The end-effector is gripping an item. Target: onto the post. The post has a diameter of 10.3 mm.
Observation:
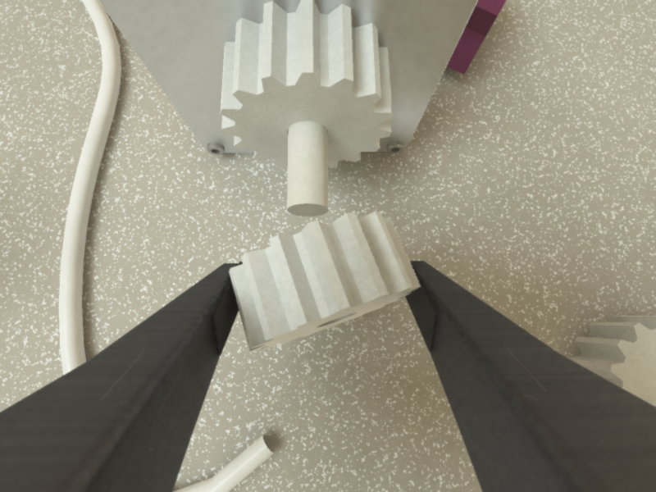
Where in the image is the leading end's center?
(312, 252)

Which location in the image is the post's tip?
(307, 210)

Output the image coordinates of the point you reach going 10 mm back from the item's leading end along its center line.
(325, 288)

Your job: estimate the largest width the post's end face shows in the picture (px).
41 px

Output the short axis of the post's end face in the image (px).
13 px

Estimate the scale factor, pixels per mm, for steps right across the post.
4.0

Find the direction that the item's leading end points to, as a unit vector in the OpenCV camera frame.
[-0.34, -0.90, 0.28]

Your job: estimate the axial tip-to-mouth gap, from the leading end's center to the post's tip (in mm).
9.3 mm

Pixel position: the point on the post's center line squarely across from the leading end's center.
(307, 247)

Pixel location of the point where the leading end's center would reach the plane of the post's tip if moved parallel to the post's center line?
(312, 218)

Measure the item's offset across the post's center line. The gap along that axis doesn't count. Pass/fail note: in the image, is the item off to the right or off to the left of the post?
Off to the right

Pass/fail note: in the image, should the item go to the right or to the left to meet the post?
To the left

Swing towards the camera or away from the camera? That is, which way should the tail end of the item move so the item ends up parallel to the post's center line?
away

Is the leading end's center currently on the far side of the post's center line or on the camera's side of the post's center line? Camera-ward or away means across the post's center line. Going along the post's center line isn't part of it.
far side

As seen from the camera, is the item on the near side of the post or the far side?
far

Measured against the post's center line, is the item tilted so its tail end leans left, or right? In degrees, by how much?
right, 19°

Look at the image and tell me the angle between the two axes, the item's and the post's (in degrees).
19°
